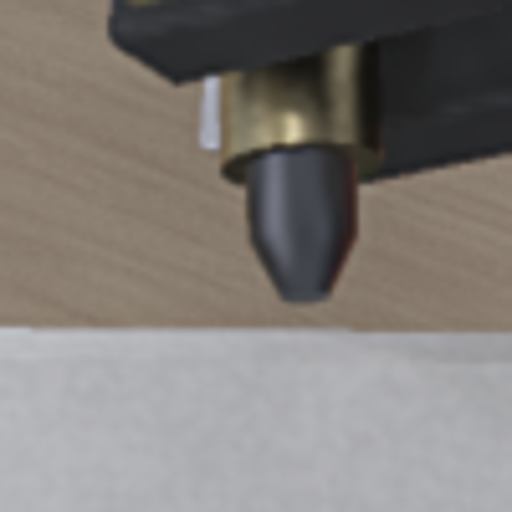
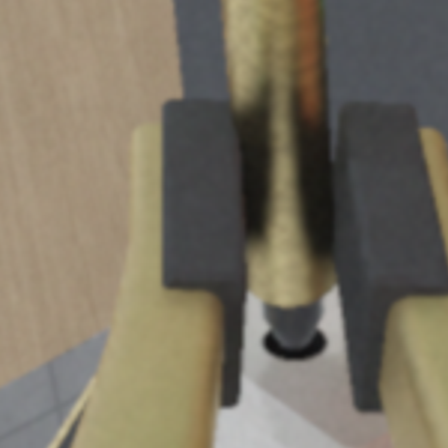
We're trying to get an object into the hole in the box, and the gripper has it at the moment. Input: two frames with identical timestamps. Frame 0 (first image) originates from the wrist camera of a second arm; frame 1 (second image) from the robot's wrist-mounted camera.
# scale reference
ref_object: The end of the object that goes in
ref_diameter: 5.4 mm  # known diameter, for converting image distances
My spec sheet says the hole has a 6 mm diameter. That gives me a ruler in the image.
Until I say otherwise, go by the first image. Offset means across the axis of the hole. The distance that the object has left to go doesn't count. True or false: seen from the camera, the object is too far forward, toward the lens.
True
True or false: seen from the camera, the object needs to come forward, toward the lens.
False
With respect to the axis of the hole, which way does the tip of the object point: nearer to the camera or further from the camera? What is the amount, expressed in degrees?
further, 2°
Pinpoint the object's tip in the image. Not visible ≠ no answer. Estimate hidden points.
[305, 297]
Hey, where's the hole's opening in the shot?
[242, 371]
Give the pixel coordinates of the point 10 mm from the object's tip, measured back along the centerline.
[299, 101]
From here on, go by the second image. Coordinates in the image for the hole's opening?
[294, 341]
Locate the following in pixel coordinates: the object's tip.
[295, 339]
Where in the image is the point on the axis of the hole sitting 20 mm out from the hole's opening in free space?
[291, 152]
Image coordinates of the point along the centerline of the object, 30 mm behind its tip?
[275, 37]
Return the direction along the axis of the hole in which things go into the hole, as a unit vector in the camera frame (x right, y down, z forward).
[0.10, 0.85, 0.52]
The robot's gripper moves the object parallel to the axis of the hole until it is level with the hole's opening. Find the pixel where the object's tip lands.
[295, 367]
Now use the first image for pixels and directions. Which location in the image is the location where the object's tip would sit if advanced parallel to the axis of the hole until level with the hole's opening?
[305, 357]
